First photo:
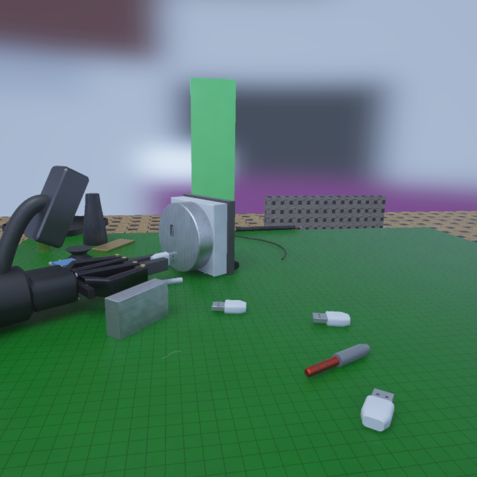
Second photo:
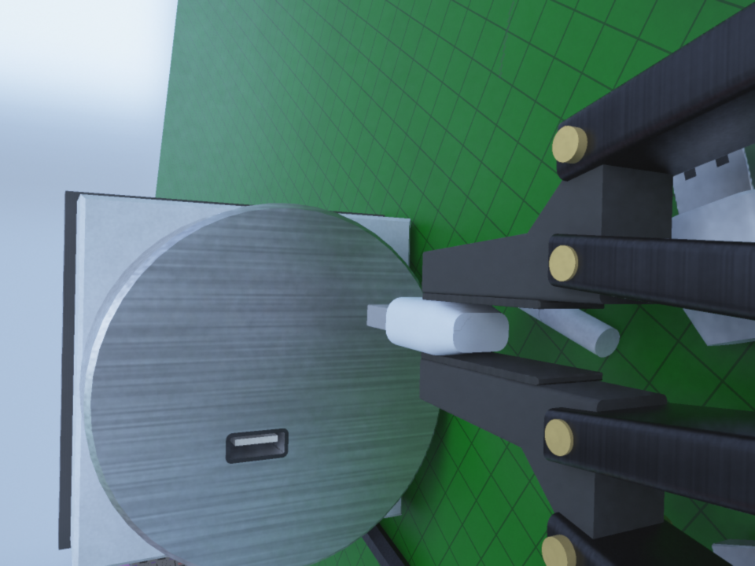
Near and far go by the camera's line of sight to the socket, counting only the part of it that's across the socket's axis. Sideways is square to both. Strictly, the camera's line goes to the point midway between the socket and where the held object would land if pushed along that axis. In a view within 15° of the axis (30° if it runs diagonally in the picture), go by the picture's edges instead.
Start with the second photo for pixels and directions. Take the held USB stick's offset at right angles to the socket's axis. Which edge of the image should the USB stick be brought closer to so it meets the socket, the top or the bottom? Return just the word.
bottom
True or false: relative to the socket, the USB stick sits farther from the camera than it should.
True
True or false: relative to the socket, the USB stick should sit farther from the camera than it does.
False
